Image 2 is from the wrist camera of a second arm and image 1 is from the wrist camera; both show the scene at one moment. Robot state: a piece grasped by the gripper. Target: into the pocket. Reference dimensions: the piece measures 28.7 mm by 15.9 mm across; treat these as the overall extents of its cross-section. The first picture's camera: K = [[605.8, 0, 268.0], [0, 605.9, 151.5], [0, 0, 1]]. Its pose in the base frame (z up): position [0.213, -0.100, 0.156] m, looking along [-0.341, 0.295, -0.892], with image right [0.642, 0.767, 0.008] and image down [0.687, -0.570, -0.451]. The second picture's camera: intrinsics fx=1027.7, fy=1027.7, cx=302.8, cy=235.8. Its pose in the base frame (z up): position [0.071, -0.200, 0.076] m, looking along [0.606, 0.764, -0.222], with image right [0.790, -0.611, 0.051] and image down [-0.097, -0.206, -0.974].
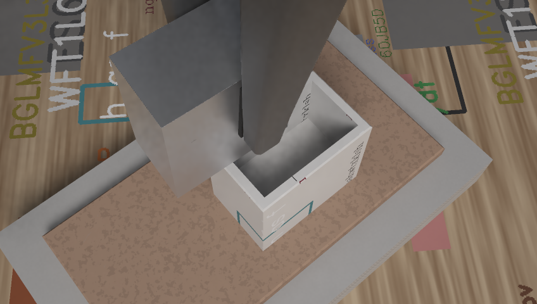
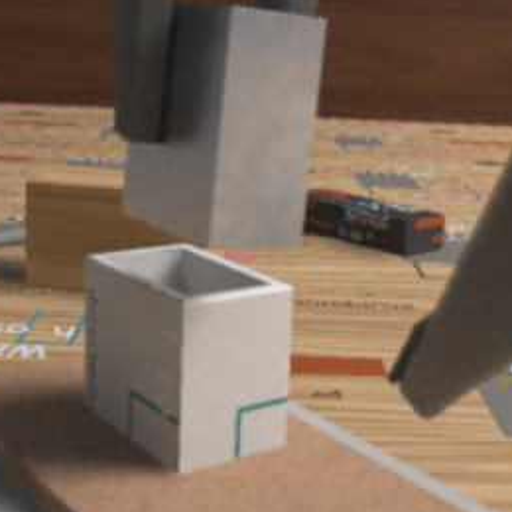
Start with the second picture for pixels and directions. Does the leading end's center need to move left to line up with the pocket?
Yes
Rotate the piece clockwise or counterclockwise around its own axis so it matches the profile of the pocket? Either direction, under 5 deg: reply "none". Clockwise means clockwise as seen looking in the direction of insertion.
none
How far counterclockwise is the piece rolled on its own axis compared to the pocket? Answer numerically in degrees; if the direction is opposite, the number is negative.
-3
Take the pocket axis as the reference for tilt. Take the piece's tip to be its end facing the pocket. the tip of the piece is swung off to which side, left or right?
left
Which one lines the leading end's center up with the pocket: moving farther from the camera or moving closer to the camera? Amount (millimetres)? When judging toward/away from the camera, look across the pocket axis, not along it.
Farther, 17.8 mm
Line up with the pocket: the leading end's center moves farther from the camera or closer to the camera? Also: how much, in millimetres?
Farther, 17.8 mm
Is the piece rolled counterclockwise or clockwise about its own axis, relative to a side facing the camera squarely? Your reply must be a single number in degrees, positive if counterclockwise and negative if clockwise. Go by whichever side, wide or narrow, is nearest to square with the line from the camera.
31
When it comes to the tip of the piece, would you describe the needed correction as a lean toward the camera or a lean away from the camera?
Away
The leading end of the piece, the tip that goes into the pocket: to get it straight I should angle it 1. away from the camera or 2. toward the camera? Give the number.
1
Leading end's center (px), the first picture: [213, 134]
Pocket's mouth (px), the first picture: [289, 136]
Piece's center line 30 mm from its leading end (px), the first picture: [209, 60]
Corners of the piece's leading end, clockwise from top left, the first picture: [136, 141], [245, 75], [287, 126], [177, 198]
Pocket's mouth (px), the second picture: [185, 270]
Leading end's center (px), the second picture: [207, 229]
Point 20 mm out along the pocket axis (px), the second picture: [188, 157]
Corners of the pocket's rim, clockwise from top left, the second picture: [103, 256], [182, 247], [273, 284], [188, 297]
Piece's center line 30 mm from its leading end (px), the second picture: [226, 35]
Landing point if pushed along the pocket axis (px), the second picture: [204, 299]
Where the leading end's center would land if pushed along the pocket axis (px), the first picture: [216, 157]
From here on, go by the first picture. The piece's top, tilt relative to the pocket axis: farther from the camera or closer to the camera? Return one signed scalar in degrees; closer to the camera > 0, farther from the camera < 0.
4
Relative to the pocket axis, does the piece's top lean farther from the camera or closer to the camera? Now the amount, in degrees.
Closer, 4 deg
